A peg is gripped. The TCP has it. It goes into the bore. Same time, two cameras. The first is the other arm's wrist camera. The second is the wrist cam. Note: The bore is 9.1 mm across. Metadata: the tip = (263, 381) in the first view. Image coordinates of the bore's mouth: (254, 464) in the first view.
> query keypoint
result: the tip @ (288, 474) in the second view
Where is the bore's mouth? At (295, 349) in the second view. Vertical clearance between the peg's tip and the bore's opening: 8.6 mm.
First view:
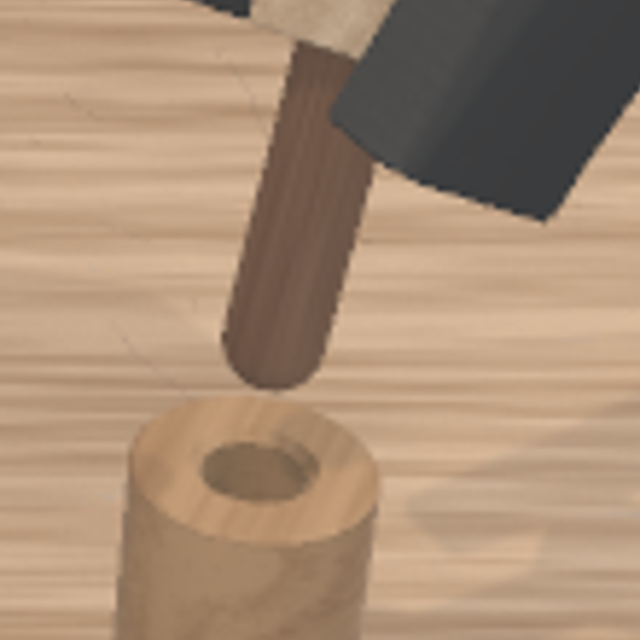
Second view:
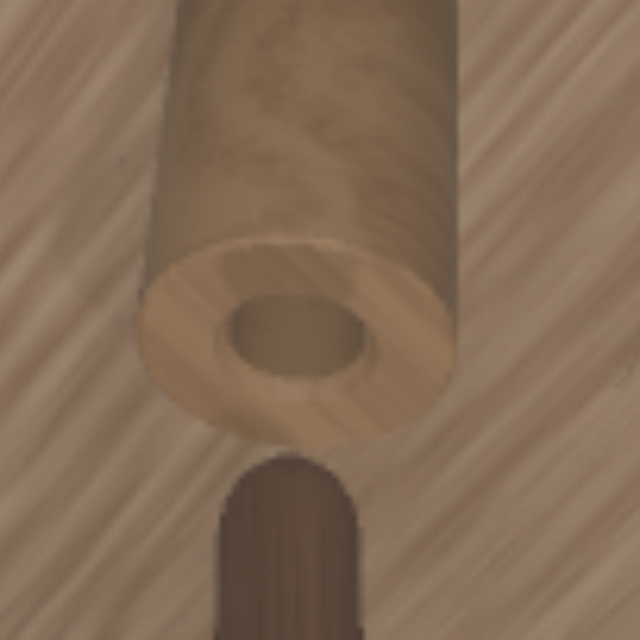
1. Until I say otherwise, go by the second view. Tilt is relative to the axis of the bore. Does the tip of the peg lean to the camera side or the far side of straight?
It leans to the far side, by 6°.

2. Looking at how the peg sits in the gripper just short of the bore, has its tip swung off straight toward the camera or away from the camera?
Its tip has swung 6° away from the camera.

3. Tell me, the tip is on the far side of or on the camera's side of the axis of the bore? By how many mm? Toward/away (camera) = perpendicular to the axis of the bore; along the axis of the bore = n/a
0.2 mm to the far side
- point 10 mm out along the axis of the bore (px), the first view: (265, 366)
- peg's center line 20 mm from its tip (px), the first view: (316, 177)
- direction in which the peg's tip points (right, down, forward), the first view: [-0.16, 0.88, 0.46]
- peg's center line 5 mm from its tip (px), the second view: (288, 546)
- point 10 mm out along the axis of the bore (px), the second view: (285, 494)
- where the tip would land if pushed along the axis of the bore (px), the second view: (296, 350)
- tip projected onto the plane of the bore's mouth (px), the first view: (253, 465)
